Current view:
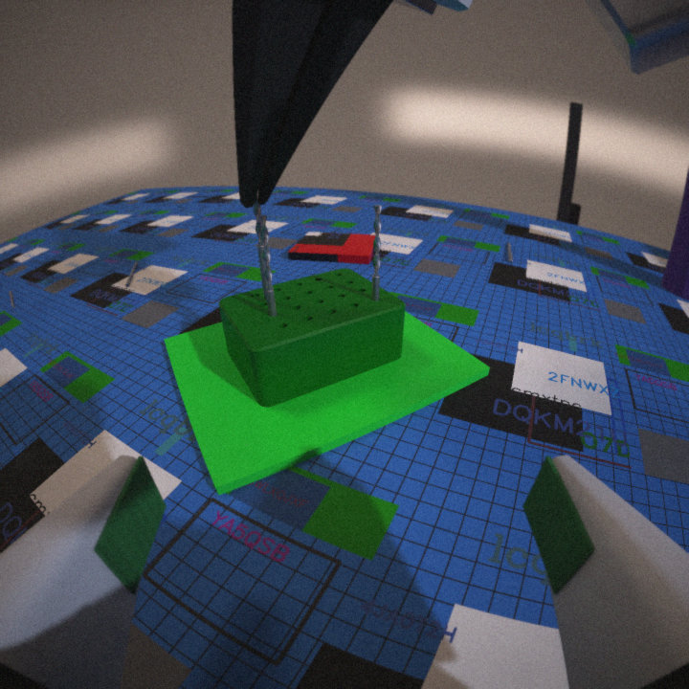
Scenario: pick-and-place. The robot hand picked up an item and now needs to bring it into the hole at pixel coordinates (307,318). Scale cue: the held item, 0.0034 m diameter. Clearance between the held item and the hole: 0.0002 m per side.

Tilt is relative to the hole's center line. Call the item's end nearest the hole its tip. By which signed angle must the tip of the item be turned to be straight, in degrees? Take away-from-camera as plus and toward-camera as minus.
-2°
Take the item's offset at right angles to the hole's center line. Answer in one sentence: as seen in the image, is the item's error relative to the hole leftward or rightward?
Its error is leftward.
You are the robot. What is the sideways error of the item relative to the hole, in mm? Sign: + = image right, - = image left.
-16 mm
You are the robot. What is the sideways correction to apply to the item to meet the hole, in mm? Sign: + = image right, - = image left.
+16 mm
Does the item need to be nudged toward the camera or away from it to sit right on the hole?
Toward it
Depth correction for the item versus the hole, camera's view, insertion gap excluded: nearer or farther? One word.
nearer
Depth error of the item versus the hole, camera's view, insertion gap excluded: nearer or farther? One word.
farther
